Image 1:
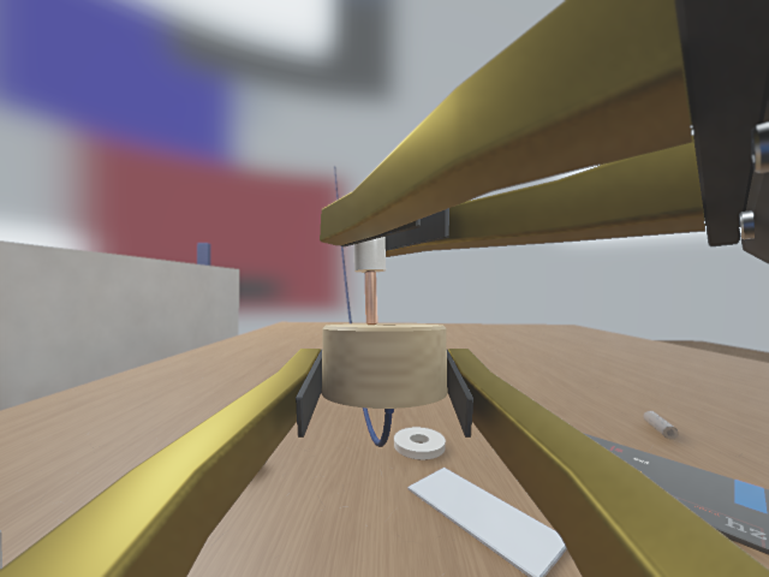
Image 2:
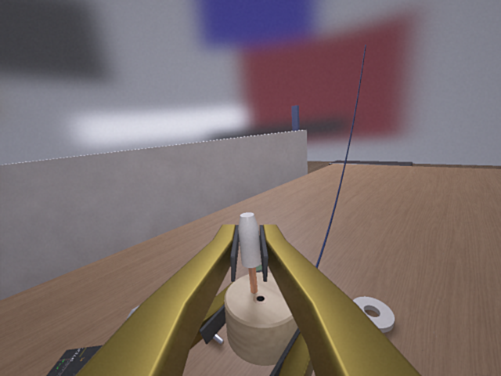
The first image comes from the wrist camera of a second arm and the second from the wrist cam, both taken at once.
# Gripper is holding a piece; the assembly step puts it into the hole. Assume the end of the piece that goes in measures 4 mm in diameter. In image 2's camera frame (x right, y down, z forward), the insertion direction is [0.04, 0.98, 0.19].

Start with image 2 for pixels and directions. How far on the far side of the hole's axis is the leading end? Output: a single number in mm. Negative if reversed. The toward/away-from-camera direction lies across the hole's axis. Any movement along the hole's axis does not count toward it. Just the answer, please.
5.0

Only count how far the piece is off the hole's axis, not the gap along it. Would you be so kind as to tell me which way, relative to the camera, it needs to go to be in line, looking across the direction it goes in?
Toward the camera

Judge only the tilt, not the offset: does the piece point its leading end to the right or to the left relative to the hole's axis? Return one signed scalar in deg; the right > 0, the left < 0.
3

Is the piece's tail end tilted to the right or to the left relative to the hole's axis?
Left

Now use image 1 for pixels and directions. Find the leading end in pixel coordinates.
[371, 324]

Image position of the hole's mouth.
[389, 325]

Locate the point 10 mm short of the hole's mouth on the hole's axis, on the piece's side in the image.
[389, 295]

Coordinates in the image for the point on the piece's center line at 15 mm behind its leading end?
[370, 279]

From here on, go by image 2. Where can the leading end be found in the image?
[254, 291]

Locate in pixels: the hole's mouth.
[260, 298]

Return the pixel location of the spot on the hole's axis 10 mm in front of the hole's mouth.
[259, 281]

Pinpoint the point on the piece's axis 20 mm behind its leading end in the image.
[251, 258]

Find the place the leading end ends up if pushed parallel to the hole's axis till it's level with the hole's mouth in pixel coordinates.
[254, 292]

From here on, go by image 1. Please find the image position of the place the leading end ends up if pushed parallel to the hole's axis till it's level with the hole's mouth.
[371, 325]
